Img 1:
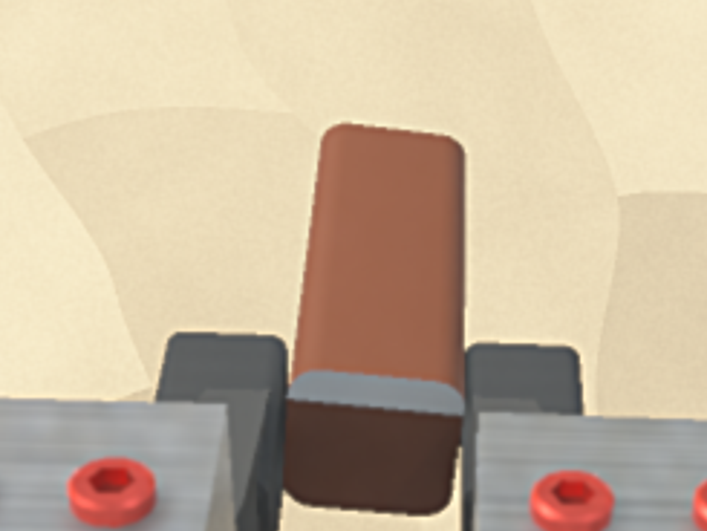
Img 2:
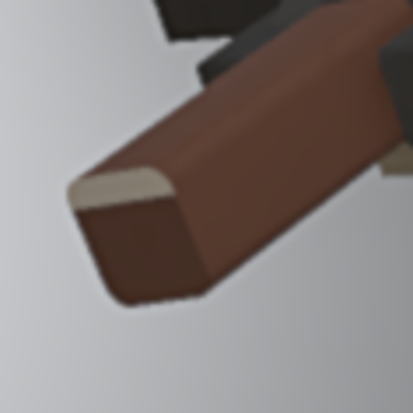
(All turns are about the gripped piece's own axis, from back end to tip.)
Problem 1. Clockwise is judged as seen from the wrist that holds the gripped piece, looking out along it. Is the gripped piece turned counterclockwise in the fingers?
no
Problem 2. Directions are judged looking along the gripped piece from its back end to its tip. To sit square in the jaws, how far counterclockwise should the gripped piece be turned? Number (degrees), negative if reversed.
5
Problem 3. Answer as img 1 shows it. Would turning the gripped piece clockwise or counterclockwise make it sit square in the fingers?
counterclockwise
